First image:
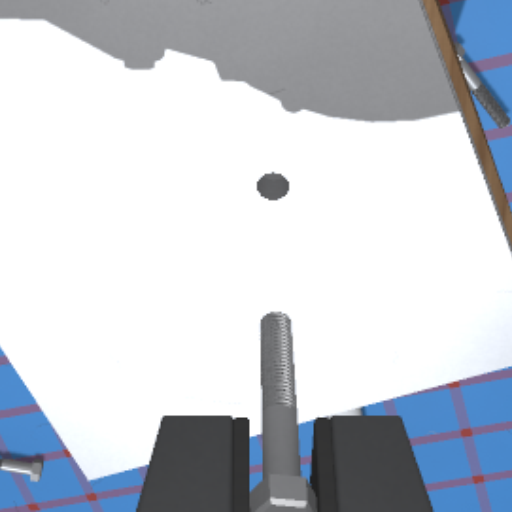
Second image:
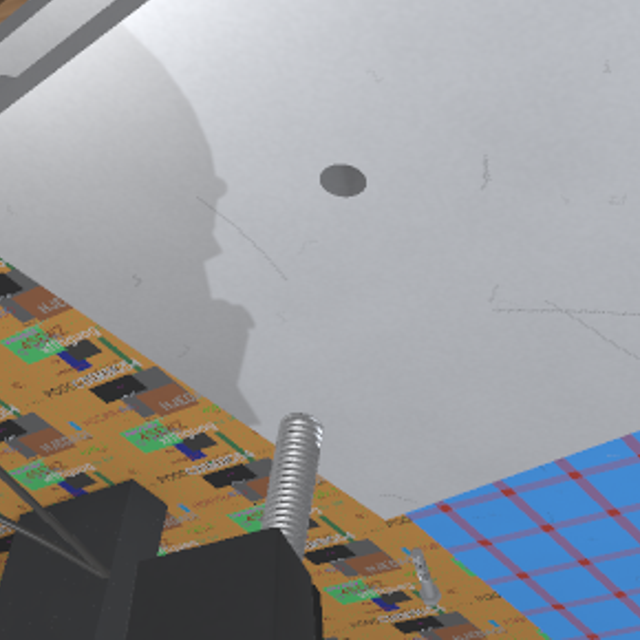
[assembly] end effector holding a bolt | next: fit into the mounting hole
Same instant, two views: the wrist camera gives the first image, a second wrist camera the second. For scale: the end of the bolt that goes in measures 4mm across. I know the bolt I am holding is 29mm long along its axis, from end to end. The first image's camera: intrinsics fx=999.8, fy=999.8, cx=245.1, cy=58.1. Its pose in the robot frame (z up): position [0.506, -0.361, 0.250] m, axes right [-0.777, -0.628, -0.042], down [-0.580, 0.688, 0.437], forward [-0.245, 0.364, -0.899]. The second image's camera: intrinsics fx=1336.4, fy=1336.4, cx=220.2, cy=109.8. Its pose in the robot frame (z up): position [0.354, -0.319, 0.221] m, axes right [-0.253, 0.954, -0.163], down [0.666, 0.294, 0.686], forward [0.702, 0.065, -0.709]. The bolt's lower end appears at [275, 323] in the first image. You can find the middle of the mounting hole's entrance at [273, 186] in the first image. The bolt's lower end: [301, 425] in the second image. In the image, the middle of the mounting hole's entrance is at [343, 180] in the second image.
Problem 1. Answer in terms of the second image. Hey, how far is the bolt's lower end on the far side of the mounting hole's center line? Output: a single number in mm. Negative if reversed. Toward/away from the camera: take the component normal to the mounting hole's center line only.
-0.6
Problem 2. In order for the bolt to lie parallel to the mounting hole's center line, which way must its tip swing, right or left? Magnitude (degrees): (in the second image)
1° left
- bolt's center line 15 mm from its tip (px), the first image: [279, 416]
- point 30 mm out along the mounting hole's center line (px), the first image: [268, 321]
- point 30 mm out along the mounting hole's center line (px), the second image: [310, 423]
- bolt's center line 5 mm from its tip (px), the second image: [293, 473]
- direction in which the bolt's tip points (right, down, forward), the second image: [0.18, -0.66, 0.73]
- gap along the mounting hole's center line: 30.7 mm
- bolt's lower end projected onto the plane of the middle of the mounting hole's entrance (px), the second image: [337, 175]
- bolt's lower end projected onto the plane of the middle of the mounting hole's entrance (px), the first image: [278, 184]
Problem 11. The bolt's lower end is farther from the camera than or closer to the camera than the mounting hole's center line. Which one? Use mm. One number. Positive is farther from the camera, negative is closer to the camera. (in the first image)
-0.4
